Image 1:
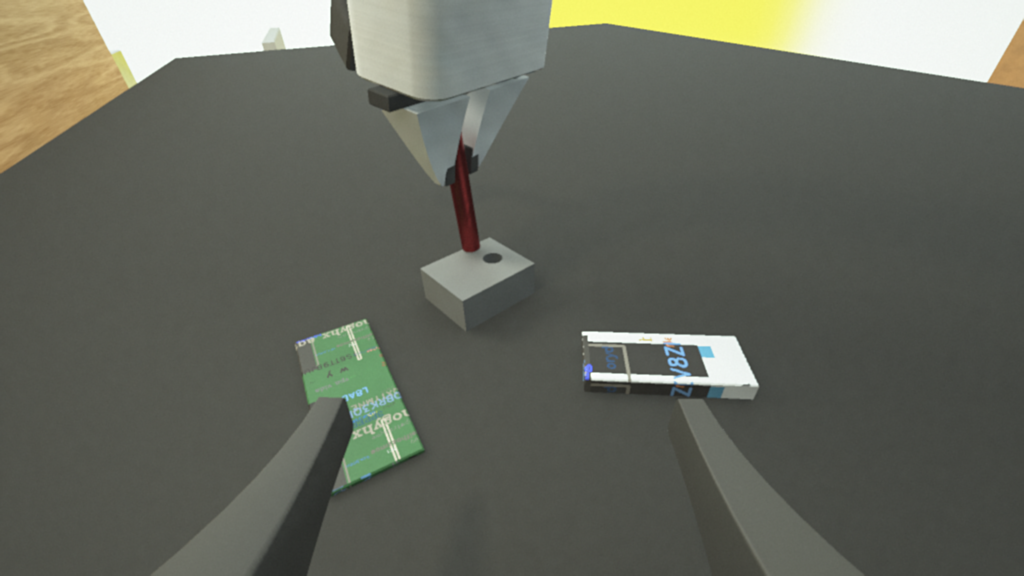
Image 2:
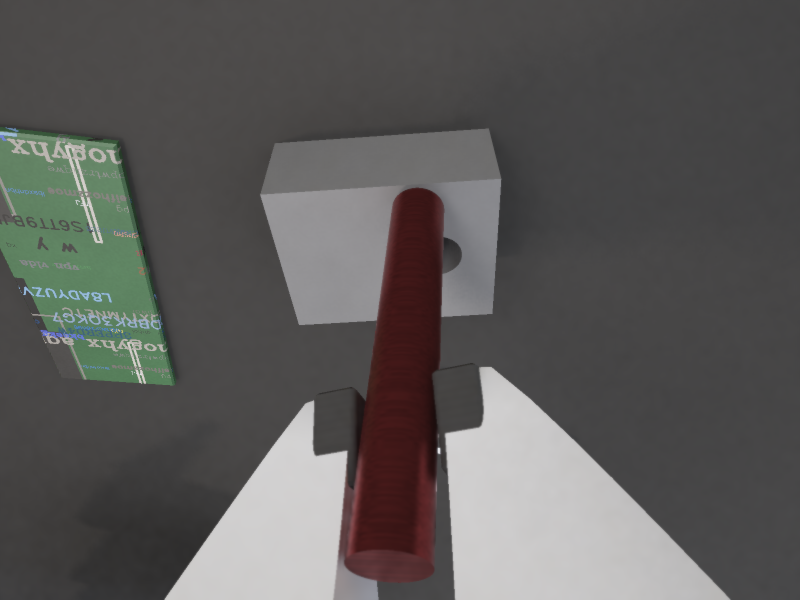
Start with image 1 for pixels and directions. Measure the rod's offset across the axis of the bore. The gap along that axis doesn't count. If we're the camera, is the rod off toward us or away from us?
away from us
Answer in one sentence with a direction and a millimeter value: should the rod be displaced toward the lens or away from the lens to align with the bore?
It should be displaced 10 mm toward the lens.
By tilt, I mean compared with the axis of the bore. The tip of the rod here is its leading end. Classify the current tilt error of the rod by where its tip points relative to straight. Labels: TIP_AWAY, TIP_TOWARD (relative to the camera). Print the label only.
TIP_AWAY
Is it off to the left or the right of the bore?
left
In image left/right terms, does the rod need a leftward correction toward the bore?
No
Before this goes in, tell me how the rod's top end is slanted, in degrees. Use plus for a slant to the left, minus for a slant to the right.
+3.7°
